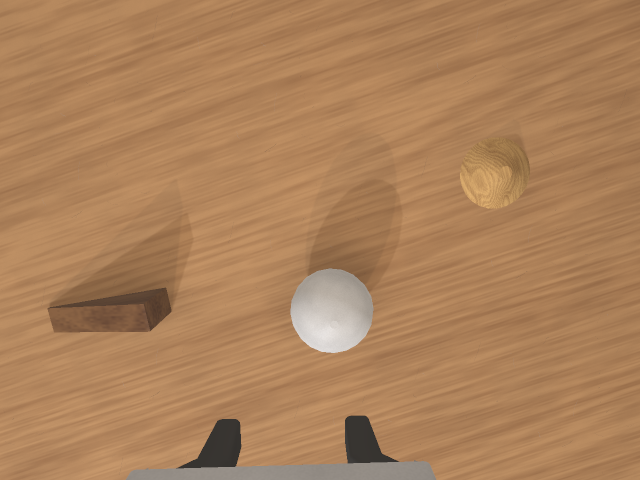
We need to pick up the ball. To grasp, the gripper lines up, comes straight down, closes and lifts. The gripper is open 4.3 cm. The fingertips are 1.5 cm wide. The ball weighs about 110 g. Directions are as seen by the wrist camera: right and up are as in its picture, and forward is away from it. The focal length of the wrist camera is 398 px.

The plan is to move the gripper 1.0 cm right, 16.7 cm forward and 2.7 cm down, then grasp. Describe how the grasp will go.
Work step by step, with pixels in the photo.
Open fingertips: (293, 368) and (344, 367)
Their height above the table: 4.7 cm
Way in: clear.
Between the pads: nothing. They close 0.6 cm to the side of it.
Answer: The fingers miss it, and close on air.
